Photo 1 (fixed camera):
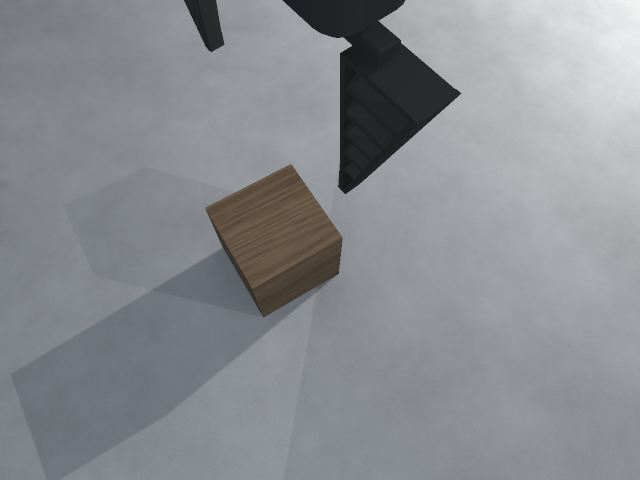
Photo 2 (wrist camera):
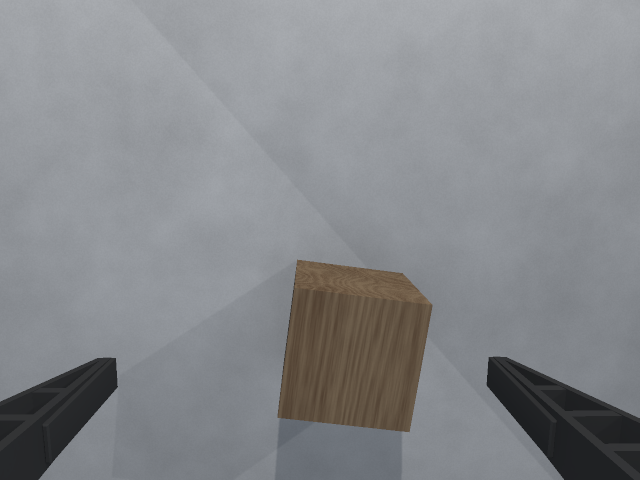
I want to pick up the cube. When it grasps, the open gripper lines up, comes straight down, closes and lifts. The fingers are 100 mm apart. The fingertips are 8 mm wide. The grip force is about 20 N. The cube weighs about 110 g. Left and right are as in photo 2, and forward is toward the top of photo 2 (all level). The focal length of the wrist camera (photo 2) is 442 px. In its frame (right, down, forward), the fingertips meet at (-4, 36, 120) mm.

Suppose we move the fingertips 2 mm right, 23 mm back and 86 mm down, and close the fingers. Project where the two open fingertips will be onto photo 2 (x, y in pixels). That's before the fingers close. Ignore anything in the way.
(202, 336) and (415, 336)

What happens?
It's held firmly, and lifts cleanly.
